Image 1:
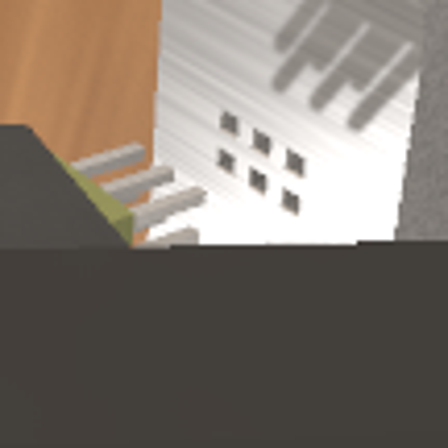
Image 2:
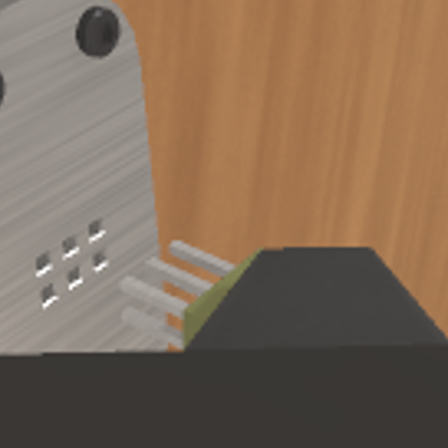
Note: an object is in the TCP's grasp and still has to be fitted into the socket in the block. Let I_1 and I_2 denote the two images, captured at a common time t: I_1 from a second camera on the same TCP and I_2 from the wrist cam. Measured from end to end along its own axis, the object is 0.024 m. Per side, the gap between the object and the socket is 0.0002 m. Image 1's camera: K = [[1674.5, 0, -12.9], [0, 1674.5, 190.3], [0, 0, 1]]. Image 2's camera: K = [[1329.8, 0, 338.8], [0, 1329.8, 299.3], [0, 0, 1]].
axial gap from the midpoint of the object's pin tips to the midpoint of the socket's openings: 8 mm
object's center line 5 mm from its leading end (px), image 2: (192, 299)
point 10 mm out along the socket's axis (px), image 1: (162, 210)
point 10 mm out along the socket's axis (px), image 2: (153, 294)
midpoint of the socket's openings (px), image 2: (73, 261)
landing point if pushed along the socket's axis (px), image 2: (84, 253)
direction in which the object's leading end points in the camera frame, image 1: [0.82, -0.26, 0.52]
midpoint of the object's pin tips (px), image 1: (166, 192)
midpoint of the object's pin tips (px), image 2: (149, 279)
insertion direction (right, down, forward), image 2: [-0.83, -0.32, 0.47]
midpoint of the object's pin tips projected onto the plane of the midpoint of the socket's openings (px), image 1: (245, 155)
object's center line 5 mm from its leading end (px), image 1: (114, 210)
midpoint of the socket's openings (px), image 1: (259, 163)
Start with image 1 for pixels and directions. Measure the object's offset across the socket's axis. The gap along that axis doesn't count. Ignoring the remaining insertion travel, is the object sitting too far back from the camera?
Yes.
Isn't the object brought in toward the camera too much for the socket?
No
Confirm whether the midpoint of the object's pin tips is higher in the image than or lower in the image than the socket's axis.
higher
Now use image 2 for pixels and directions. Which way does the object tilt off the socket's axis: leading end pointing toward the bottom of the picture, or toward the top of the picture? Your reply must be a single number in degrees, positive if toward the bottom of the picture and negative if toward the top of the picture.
-2
